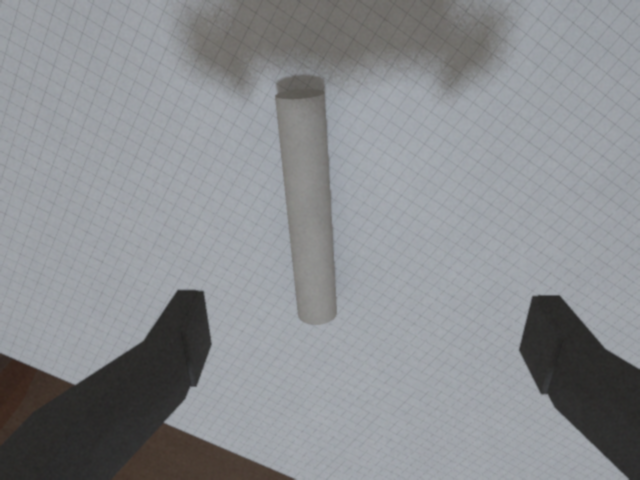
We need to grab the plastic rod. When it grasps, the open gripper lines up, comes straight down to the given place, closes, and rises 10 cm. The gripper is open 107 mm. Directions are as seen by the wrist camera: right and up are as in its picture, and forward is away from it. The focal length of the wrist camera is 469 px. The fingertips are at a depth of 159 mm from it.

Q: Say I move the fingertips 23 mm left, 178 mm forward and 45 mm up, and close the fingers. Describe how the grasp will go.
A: It's held firmly, and lifts cleanly.
